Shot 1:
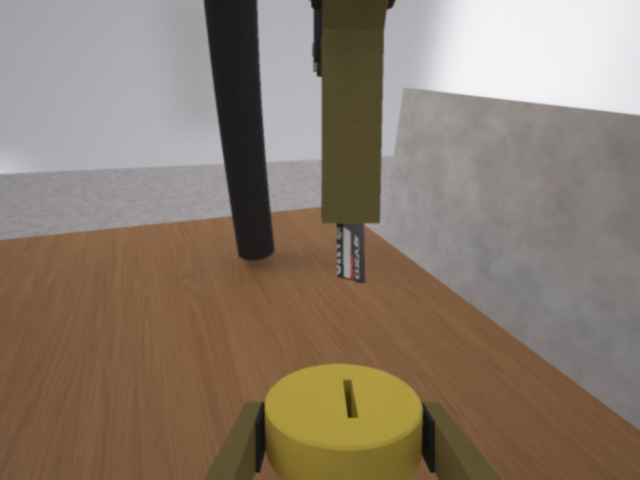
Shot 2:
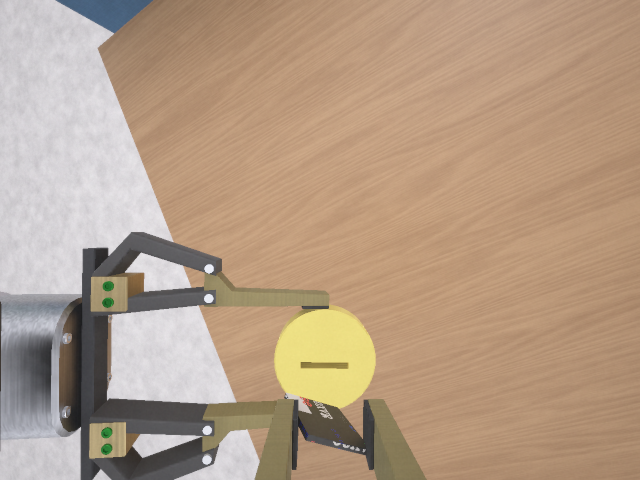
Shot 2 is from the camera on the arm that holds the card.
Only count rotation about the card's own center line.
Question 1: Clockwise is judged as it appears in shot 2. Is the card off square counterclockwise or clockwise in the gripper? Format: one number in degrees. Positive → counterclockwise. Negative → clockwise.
-21.9
